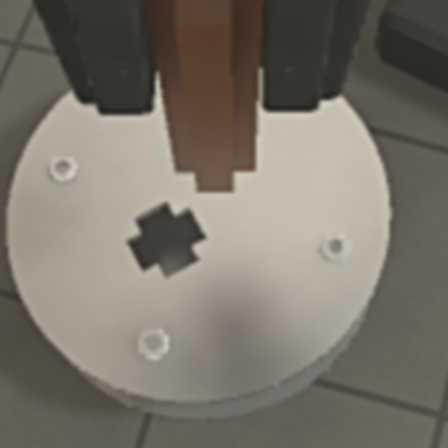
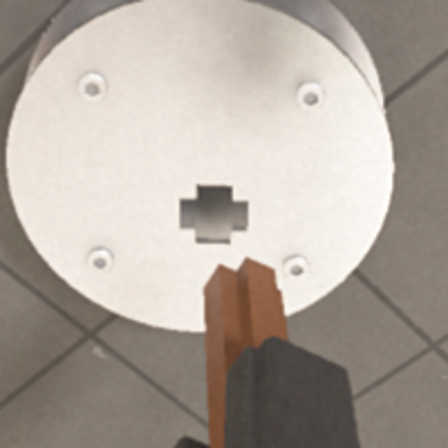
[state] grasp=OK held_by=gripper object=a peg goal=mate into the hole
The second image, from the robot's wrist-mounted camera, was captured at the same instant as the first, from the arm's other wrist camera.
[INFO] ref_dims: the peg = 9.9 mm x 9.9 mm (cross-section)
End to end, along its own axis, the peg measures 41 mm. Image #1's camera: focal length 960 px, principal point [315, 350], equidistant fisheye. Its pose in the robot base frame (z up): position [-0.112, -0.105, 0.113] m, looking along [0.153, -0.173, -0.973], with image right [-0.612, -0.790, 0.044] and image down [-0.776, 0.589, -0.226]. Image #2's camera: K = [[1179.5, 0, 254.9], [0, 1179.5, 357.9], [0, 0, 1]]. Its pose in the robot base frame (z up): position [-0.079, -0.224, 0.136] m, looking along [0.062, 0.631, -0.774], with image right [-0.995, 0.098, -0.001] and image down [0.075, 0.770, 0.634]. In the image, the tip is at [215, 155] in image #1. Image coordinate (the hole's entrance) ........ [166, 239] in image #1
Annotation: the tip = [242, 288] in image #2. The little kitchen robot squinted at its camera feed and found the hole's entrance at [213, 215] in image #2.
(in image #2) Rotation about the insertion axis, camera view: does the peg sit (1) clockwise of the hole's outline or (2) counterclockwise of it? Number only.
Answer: 1
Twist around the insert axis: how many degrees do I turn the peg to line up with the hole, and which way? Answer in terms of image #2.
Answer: 27°, counterclockwise
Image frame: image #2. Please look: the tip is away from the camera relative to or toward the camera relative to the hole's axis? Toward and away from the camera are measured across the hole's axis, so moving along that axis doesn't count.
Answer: Toward
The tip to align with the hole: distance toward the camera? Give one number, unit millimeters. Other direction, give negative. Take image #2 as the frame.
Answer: -8
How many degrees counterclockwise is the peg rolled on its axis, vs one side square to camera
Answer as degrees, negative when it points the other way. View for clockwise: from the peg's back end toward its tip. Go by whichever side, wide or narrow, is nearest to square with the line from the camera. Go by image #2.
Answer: -33
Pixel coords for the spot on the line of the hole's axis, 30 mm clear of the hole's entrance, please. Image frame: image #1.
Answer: [141, 158]
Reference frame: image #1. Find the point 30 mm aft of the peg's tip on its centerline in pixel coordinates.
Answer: [207, 38]
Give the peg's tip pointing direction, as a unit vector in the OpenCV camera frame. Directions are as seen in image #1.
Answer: [-0.07, 0.18, 0.98]
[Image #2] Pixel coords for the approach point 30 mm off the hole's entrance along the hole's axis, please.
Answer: [207, 329]
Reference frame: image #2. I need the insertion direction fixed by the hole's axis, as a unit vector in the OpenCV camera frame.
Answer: [0.00, -0.63, 0.77]
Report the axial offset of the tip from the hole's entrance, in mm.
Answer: 31 mm
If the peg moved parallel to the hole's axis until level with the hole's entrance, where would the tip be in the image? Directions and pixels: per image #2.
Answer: [244, 172]
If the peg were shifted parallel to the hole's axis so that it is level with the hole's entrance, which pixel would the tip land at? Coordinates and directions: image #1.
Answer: [226, 240]
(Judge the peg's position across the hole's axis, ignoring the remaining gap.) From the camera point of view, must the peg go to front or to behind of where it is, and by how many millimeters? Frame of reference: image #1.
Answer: To behind, 2 mm
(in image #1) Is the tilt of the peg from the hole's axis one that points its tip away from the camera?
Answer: Yes
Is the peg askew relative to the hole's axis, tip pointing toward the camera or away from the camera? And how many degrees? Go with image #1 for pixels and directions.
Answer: Away, 3 degrees
